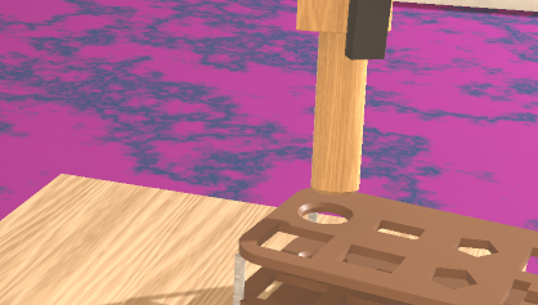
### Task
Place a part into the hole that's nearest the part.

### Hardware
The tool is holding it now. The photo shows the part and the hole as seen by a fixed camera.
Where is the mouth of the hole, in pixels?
[325, 212]

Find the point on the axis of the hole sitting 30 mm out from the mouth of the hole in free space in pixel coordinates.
[330, 156]

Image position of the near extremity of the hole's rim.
[324, 222]

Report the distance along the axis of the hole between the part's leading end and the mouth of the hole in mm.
15.9 mm

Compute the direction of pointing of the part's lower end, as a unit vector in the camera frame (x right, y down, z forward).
[-0.04, 0.97, 0.25]

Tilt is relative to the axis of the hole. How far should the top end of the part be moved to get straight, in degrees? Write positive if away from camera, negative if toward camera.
-9.6°

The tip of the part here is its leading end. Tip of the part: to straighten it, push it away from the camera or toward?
Away

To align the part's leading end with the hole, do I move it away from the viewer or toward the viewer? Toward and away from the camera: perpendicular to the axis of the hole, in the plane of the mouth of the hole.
away

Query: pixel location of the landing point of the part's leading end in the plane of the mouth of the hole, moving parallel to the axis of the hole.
[332, 220]

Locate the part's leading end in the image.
[334, 190]

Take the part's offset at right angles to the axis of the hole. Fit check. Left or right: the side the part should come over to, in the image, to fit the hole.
Left

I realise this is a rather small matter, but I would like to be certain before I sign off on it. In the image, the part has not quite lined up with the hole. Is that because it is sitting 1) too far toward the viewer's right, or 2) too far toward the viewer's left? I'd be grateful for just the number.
1

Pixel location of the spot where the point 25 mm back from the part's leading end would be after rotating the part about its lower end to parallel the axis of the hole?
[338, 142]

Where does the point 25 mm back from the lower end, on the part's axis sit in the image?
[337, 140]

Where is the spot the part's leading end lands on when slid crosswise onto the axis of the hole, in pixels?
[327, 183]

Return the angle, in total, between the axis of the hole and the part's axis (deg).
9.7°
